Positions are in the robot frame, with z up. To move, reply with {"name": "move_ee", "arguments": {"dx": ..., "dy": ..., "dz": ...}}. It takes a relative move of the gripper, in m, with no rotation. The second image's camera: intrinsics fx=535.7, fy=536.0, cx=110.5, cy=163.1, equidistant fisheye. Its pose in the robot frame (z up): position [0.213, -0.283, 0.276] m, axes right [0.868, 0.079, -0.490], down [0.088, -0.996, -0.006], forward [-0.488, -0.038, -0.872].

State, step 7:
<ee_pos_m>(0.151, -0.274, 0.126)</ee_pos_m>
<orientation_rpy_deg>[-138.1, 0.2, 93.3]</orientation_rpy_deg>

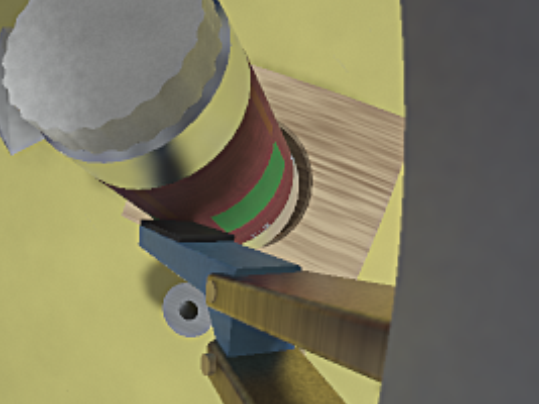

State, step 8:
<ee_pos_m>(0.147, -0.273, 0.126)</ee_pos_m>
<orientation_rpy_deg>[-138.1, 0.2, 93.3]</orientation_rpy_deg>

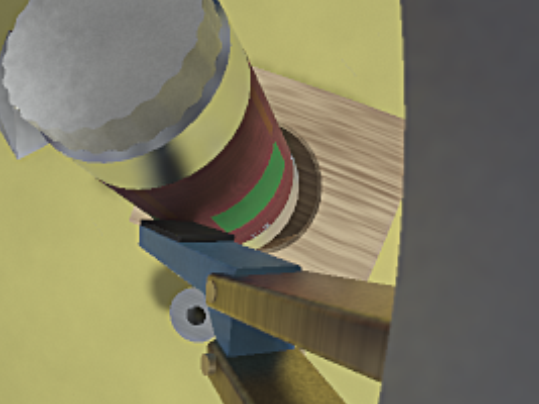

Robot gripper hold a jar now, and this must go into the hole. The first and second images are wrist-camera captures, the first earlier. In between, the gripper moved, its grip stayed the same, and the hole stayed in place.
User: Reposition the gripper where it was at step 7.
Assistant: {"name": "move_ee", "arguments": {"dx": 0.004, "dy": -0.001, "dz": 0.000}}
